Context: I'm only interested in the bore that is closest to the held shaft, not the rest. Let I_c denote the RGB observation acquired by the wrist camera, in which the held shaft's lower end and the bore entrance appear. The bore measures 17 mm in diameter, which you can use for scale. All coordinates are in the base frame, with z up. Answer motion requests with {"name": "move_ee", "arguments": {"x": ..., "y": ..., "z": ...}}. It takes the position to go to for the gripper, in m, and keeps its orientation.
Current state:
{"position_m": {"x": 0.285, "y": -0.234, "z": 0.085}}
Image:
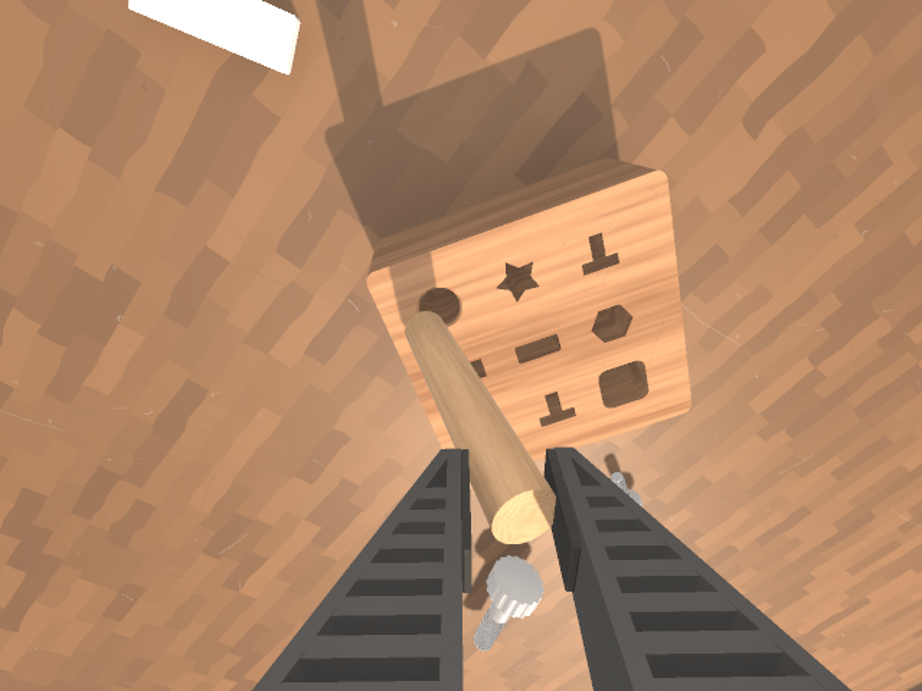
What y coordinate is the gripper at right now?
-0.234 m

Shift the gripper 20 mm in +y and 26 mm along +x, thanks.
{"name": "move_ee", "arguments": {"x": 0.311, "y": -0.214, "z": 0.085}}
